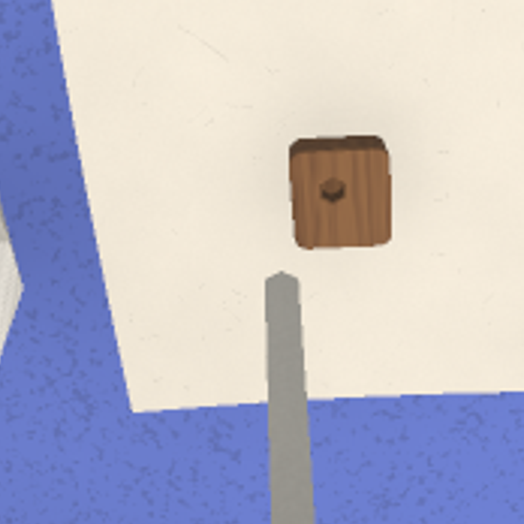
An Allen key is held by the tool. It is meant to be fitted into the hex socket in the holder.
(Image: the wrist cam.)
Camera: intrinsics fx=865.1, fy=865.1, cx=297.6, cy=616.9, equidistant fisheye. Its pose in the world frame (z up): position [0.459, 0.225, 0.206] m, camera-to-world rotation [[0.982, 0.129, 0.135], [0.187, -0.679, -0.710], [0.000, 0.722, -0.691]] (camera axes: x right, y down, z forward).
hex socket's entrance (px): (331, 190)
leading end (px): (281, 285)
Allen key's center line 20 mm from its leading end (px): (287, 406)
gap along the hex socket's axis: 67.2 mm
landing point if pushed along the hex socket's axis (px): (287, 140)
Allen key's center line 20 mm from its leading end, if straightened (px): (278, 368)
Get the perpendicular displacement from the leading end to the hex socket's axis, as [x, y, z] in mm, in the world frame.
[10.0, -8.3, 0.0]
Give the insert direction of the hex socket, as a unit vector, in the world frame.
[0.00, 0.00, -1.00]
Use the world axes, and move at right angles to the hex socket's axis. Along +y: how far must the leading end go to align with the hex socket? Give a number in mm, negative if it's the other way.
-8.3
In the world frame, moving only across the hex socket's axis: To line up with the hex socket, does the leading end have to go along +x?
yes
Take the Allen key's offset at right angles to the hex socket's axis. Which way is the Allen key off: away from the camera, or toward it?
toward
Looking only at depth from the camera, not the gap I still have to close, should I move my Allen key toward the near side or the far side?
Toward the far side.
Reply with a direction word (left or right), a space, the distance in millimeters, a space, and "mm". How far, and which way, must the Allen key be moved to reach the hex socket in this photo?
right 7.8 mm
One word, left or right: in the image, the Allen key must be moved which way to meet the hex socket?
right
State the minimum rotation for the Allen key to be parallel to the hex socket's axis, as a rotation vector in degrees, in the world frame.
[-13, -5, 0]
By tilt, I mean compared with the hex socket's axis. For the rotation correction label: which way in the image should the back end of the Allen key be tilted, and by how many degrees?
Left, 2°
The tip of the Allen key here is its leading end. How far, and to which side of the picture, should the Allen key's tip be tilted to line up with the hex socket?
2° to the right
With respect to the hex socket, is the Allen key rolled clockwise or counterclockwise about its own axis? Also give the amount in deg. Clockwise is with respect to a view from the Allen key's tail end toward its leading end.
Hard to tell from this view: probably between 23° clockwise and 9° counterclockwise. A closer look or another angle would help.
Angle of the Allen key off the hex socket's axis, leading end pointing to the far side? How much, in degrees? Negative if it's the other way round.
-14
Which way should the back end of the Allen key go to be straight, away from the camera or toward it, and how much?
Toward the camera, 14 degrees.
